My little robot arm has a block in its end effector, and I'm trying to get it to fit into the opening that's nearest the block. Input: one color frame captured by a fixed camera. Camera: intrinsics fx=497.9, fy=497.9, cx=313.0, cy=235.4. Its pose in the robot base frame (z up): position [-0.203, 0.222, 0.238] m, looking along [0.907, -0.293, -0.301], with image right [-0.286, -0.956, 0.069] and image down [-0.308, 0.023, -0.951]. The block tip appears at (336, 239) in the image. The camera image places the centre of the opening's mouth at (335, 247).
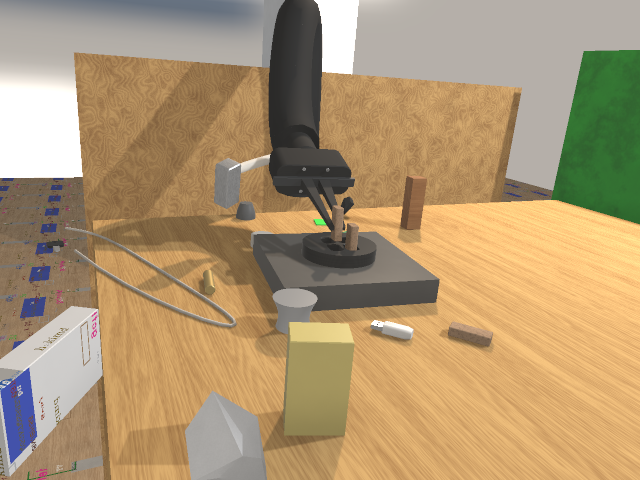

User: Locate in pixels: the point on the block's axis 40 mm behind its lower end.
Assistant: (338, 207)

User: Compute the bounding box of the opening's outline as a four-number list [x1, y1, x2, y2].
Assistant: [327, 244, 342, 250]

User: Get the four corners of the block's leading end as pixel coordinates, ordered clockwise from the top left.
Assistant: (330, 238), (337, 237), (341, 241), (334, 241)

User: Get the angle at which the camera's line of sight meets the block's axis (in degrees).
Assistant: 74.9 degrees

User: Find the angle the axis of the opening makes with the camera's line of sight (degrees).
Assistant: 71.3 degrees

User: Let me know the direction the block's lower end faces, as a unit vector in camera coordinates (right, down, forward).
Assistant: [-0.04, 0.97, 0.26]

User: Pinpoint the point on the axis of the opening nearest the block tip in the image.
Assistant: (335, 241)

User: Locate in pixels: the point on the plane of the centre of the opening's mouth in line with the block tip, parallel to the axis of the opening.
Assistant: (335, 245)

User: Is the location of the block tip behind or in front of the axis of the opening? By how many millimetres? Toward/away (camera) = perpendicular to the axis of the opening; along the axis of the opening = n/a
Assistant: Unclear from this view: probably between 2.0 mm in front and 15.0 mm behind. I'd look again from closer, or from another side.

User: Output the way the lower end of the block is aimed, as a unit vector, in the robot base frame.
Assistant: [-0.05, -0.01, -1.00]

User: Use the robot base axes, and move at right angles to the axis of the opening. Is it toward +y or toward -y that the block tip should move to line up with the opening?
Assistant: +y

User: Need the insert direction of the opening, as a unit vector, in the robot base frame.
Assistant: [0.00, 0.00, -1.00]

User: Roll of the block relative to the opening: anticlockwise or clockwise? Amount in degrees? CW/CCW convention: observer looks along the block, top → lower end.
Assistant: Hard to tell from this view: somewhere between 28.0 degrees clockwise and 5.0 degrees anticlockwise. A closer look or another angle would help.

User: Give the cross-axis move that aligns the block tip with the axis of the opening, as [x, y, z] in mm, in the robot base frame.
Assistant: [-5.6, 2.7, 0.0]
